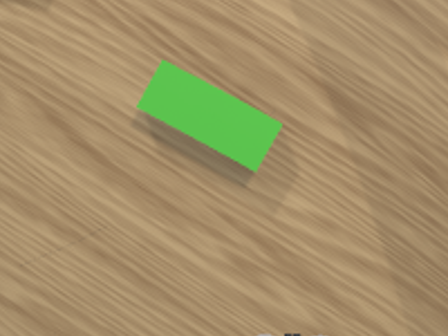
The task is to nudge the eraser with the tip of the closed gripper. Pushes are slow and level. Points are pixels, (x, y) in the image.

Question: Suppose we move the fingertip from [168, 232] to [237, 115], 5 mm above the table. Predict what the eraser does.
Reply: It slides, and turns counterclockwise by about 40° (seen from above).

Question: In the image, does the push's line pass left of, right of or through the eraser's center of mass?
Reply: Right of it

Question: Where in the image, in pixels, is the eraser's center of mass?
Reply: [210, 115]

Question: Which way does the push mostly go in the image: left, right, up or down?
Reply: up
